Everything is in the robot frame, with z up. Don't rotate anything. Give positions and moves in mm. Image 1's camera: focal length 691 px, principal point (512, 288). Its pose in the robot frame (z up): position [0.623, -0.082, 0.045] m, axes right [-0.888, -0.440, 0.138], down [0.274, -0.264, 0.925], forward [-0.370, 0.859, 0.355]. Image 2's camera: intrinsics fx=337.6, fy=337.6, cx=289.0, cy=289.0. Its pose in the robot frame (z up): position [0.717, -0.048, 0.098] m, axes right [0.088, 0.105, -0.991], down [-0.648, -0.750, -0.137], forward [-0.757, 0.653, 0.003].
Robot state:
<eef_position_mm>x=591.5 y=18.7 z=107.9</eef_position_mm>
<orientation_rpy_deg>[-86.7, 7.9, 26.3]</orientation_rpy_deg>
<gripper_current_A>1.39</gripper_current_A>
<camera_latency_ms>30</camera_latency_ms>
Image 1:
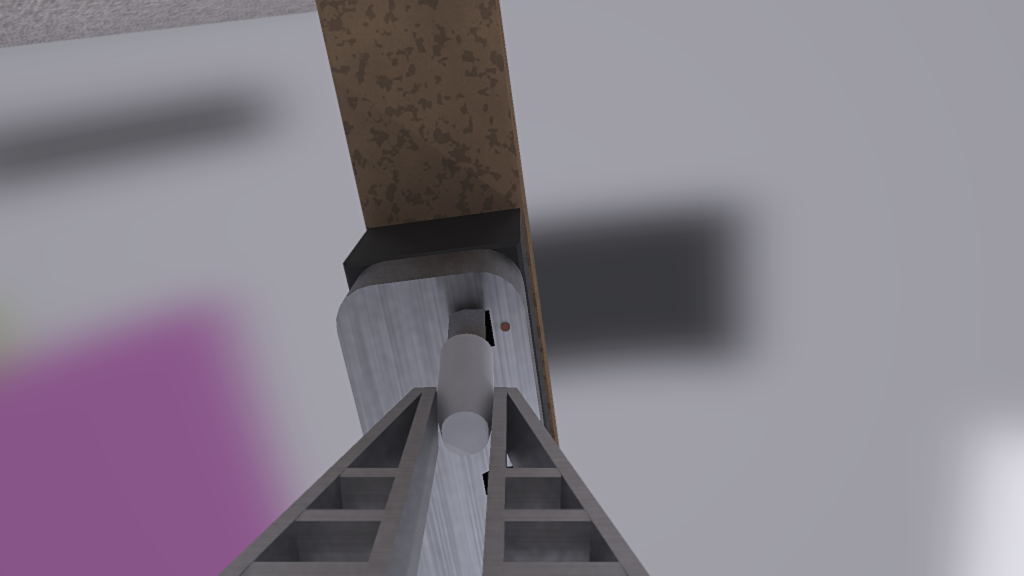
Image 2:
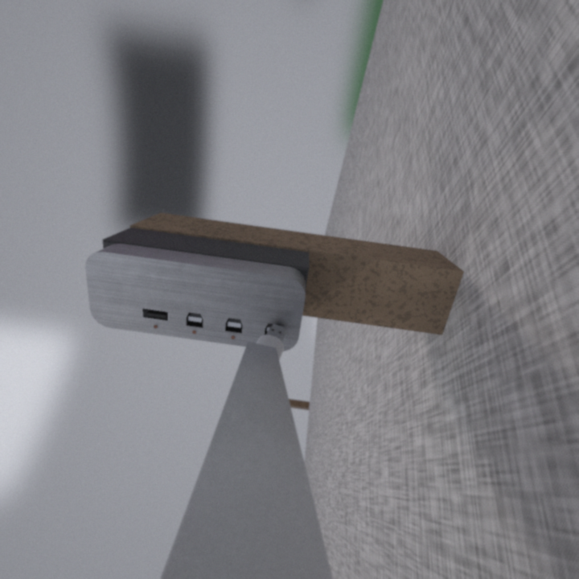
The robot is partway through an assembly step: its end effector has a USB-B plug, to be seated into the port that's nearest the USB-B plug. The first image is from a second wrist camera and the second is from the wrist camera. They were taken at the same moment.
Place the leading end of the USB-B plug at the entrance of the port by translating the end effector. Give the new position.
x=589.9 y=19.8 z=110.0
